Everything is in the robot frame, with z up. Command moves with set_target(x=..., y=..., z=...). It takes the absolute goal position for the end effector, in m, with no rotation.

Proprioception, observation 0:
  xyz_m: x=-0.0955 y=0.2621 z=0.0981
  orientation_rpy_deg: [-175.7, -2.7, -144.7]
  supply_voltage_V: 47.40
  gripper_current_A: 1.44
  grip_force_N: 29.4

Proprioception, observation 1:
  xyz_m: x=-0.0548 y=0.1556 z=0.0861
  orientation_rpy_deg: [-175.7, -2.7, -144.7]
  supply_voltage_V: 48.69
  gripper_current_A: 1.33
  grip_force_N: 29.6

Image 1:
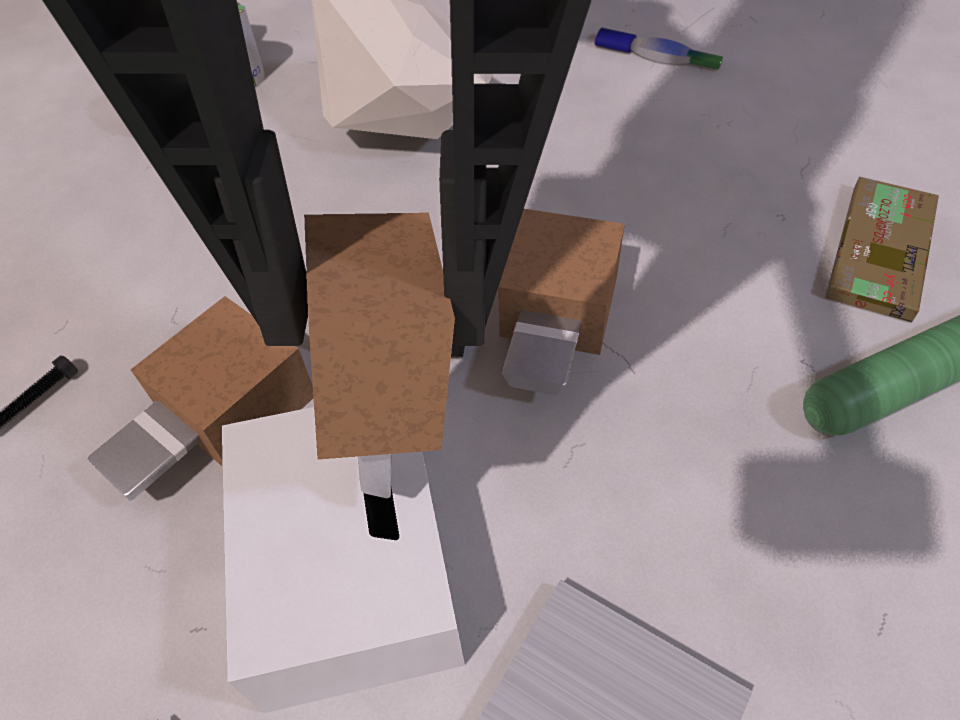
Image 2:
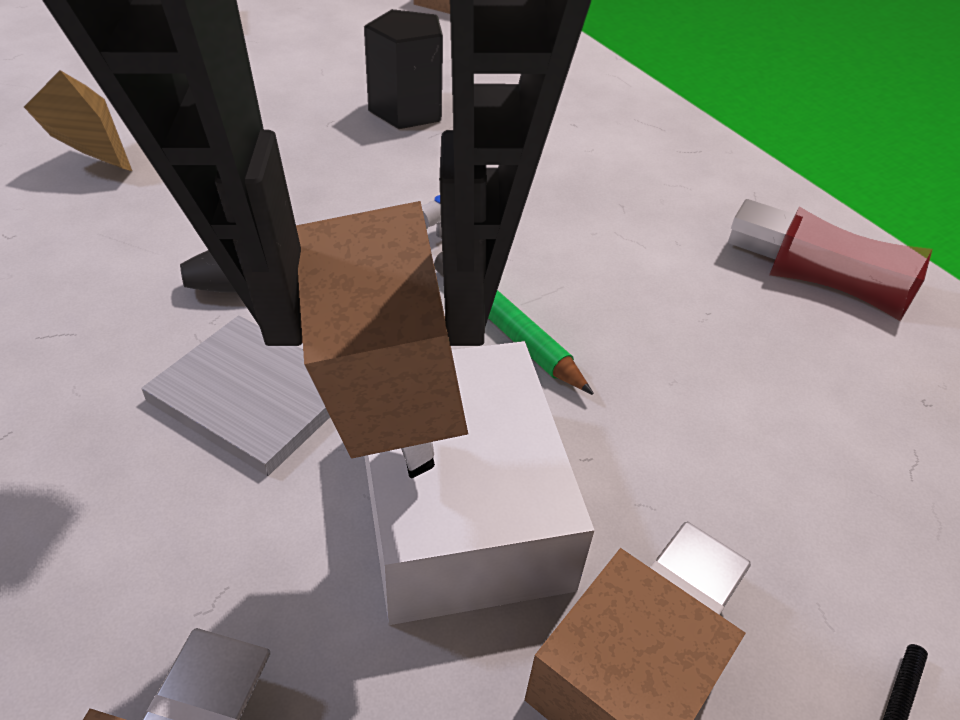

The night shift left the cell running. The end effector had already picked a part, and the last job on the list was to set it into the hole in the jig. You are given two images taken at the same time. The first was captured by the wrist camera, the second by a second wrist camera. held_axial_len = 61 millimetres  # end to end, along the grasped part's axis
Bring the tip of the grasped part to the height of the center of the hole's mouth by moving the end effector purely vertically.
set_target(x=-0.0548, y=0.1556, z=0.0756)

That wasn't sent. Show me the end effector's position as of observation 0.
x=-0.0955 y=0.2621 z=0.0981

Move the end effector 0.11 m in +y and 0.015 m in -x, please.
set_target(x=-0.0698, y=0.2656, z=0.0861)
